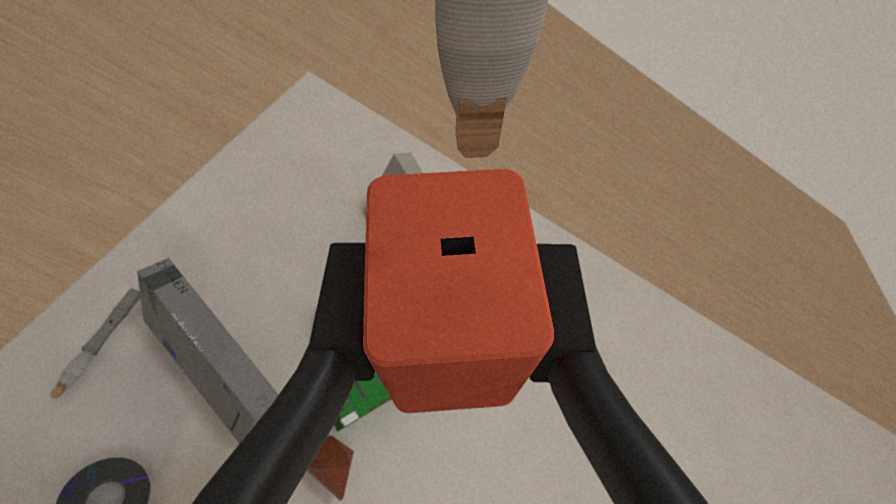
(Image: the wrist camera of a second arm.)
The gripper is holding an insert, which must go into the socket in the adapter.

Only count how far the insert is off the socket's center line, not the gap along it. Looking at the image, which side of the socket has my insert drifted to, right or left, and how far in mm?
Right, 1.6 mm

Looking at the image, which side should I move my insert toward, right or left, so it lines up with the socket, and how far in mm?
Left, 1.6 mm

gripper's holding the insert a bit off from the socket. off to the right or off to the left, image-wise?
to the right

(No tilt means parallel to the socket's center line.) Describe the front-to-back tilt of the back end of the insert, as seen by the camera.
Leaning away from the camera

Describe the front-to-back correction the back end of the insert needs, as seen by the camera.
Leaning toward the camera

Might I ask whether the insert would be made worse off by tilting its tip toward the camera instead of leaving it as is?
Yes

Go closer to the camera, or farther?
Closer.

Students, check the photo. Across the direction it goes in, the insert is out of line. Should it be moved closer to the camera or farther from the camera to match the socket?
Closer

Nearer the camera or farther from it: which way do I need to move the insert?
Nearer the camera.
